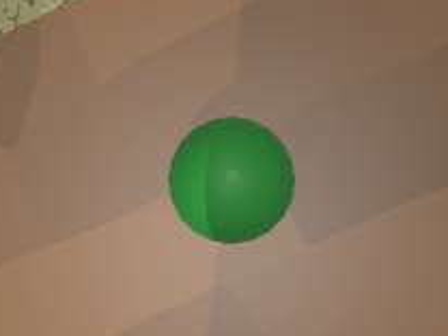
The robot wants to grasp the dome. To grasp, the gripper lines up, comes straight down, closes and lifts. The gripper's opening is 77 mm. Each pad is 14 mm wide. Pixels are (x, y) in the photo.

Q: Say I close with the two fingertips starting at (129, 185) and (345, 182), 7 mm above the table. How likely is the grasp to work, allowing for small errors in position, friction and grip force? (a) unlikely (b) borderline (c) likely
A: c
